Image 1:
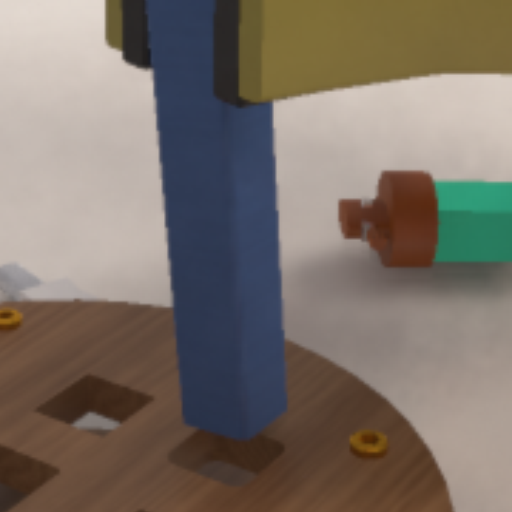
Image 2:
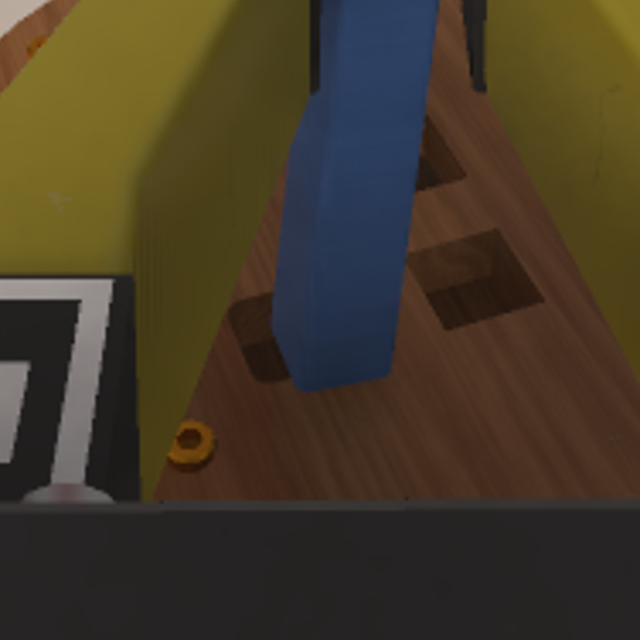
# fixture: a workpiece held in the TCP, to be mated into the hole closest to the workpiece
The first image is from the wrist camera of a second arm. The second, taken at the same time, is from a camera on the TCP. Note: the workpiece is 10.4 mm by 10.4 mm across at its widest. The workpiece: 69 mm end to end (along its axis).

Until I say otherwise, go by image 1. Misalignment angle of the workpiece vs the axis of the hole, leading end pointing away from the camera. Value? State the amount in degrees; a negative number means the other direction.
-3.5

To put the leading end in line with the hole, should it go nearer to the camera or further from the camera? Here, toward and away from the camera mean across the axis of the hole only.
nearer

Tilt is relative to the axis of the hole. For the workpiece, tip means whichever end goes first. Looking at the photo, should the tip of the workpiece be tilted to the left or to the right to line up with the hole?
To the left.

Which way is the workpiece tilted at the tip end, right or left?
Right

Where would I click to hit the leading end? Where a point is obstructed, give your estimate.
[235, 414]

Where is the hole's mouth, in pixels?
[226, 452]

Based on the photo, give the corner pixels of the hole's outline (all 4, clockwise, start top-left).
[160, 459], [213, 417], [291, 445], [240, 490]

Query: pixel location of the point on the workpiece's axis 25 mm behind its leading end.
[222, 230]

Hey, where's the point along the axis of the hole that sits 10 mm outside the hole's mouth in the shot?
[227, 383]

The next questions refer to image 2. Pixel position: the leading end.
[330, 346]

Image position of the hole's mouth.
[292, 330]

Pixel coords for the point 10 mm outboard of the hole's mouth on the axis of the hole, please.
[292, 251]

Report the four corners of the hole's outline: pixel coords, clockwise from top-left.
[222, 305], [325, 276], [365, 355], [257, 388]

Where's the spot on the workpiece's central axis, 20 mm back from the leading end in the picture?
[350, 180]

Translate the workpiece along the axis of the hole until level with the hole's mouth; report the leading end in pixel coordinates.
[330, 362]

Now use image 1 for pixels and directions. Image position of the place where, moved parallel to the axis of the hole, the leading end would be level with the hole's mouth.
[235, 428]

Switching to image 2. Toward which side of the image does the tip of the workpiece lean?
Left

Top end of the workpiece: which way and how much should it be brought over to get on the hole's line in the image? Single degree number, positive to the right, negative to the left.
-5.4°

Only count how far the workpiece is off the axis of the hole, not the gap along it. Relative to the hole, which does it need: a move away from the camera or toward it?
away

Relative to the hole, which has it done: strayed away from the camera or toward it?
toward
